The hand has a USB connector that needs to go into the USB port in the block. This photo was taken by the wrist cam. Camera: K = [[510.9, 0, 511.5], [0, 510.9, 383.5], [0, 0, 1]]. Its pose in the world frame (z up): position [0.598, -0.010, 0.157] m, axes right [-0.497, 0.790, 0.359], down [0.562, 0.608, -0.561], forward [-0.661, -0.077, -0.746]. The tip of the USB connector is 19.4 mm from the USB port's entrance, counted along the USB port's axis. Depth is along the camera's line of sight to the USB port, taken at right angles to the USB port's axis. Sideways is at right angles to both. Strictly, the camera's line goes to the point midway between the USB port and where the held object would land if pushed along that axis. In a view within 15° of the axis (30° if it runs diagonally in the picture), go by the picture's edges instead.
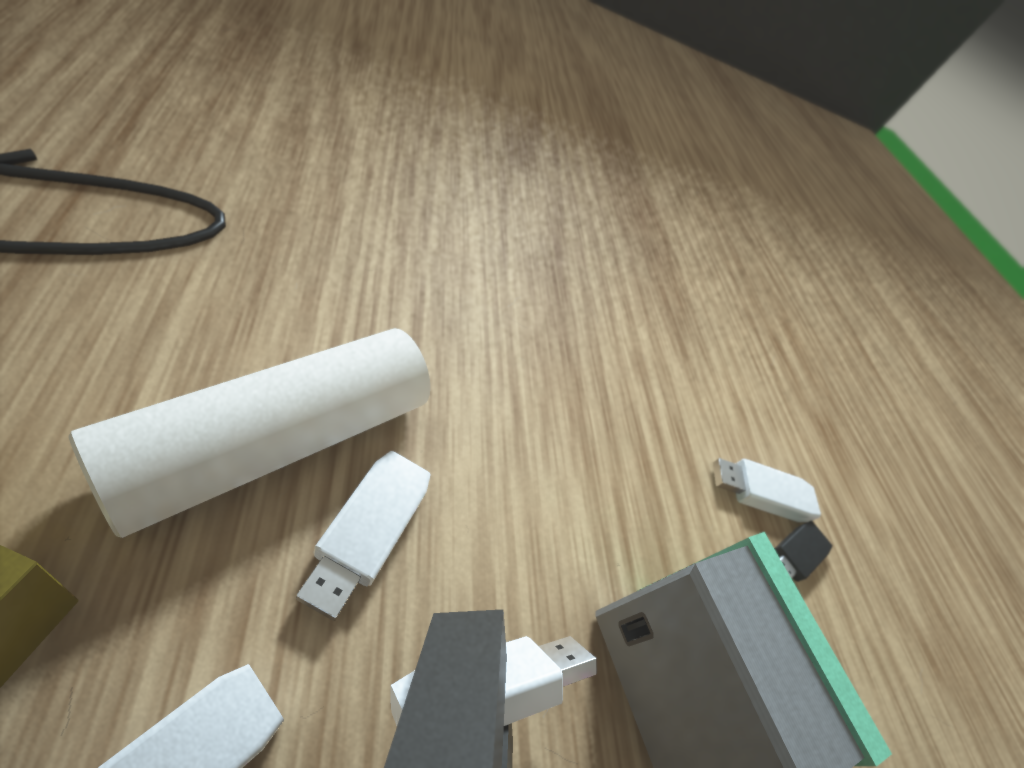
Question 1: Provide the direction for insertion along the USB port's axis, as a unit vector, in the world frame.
[-0.79, 0.61, 0.00]

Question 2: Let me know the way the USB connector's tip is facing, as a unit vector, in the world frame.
[-0.77, 0.64, 0.00]

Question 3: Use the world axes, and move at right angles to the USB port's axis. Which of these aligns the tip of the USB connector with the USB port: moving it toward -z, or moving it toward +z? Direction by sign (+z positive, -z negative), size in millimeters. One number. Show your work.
Move toward the bottom of the picture ≈ -0.9 mm, along [0.61, 0.79, 0.01]
Move away from the viewer ≈ 1.1 mm, along [0.01, 0.01, -1.00]
z: -0.9 × 0.01 + 1.1 × -1.0 = -1.1 mm
Answer: -1.1

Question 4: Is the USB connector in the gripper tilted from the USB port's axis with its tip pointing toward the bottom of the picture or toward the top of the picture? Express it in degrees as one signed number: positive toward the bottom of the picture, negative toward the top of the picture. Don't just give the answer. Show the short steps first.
Tip at [583, 654]
30 mm back along its center line: [479, 690]
If it were straight, that would be at [480, 695]
The difference has a component of 5.6 px toward the top of the picture
At about 4.81 px/mm, that's 5.6 / 4.81 = 1.2 mm
Its back end leans asin(1.2 / 30) = 2° that way, so its tip points toward the bottom of the picture
Answer: +2

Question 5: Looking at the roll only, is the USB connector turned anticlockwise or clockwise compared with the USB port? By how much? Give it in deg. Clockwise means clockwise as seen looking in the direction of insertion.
clockwise, 37 deg

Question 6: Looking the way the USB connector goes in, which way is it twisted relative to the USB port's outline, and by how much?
Clockwise, 37°

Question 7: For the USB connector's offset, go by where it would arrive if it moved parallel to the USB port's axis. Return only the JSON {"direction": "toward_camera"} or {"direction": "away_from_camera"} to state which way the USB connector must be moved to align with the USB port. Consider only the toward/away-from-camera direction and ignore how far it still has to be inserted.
{"direction": "away_from_camera"}

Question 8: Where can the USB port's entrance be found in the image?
[635, 629]

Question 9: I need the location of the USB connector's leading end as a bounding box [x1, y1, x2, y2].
[570, 635, 596, 675]

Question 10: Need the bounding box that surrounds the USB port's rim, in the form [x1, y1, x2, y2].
[620, 616, 651, 642]

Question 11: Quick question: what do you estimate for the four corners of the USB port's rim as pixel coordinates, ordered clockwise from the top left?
[620, 625], [643, 616], [651, 633], [627, 642]

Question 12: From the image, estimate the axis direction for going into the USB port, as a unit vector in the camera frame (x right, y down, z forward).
[0.88, -0.07, 0.48]

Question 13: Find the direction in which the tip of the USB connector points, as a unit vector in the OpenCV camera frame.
[0.89, -0.04, 0.46]

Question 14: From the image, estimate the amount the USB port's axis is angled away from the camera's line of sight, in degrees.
55 deg

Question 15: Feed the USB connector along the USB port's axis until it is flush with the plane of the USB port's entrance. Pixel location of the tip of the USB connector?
[638, 632]
